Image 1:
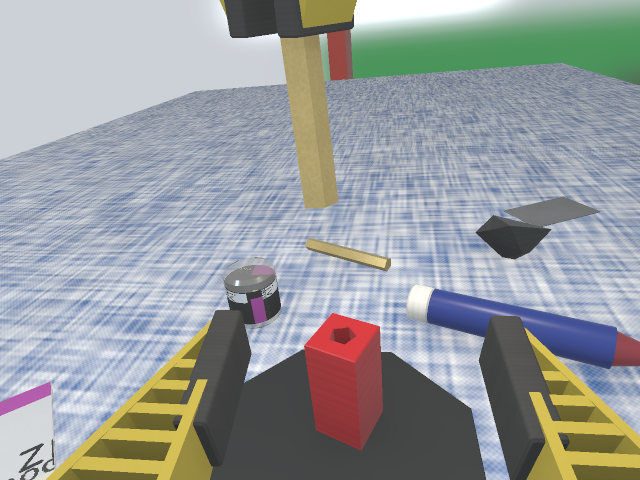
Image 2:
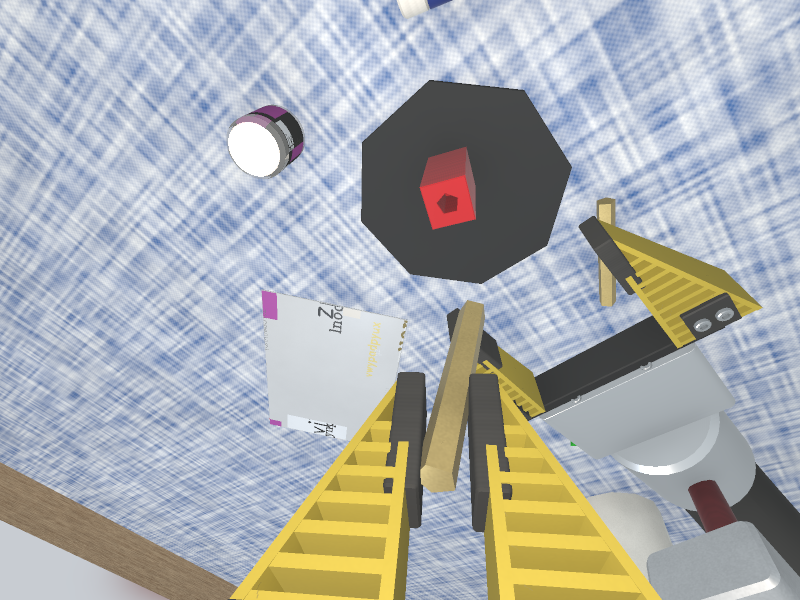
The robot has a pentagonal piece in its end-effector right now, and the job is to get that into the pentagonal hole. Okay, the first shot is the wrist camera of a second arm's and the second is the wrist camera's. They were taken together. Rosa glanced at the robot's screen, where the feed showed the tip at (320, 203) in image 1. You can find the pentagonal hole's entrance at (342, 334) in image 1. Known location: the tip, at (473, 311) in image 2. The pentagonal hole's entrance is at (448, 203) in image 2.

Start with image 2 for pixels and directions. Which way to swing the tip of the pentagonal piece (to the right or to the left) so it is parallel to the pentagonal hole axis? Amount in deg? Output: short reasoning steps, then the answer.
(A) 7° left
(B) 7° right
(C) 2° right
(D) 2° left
Tip at (473, 311)
50 mm back along its center line: (447, 426)
If it were straight, that would be at (473, 439)
The difference has a component of 27.0 px to the left
At about 4.37 px/mm, that's 27.0 / 4.37 = 6.2 mm
Its tail end leans asin(6.2 / 50) = 7° that way, so its tip points to the right
Answer: A

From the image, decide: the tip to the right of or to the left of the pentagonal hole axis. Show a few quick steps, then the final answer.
Tip at (473, 311), pentagonal hole at (448, 203)
Gap along the axis ≈ 57.1 mm
Pushed straight in, it lands at (472, 234)
Its miss has a component of 26.3 px to the right
Scale that way ≈ 2.31 px/mm
Offset = 26.3 / 2.31 = 11.4 mm
Answer: Right

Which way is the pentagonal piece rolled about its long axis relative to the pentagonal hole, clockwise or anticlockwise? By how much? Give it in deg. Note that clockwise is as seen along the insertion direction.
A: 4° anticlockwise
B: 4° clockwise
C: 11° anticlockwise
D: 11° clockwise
C

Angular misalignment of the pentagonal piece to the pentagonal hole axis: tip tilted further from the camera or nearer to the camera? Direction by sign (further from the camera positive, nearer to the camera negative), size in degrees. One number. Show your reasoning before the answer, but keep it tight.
Tip at (473, 311)
50 mm back along its center line: (447, 426)
If it were straight, that would be at (473, 439)
The difference has a component of 8.8 px nearer to the camera
At about 2.72 px/mm, that's 8.8 / 2.72 = 3.2 mm
Its tail end leans asin(3.2 / 50) = 4° that way, so its tip points further from the camera
Answer: 4

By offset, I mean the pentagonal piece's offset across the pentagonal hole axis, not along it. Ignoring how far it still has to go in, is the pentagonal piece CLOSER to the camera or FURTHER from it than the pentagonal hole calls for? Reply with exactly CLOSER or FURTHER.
FURTHER
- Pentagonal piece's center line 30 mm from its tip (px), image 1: (303, 77)
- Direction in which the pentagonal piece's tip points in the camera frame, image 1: [0.13, 0.94, 0.33]
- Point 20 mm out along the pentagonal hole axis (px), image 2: (445, 223)
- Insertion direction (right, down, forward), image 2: [0.13, -0.58, 0.81]
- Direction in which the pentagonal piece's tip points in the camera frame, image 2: [0.25, -0.51, 0.82]
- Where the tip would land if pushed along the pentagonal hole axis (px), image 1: (337, 372)

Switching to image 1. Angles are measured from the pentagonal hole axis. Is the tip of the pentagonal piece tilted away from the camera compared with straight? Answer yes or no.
no

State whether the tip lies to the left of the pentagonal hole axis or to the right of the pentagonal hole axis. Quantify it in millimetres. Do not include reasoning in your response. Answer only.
Left, 2.9 mm

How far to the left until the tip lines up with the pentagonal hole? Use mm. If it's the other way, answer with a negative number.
-2.9
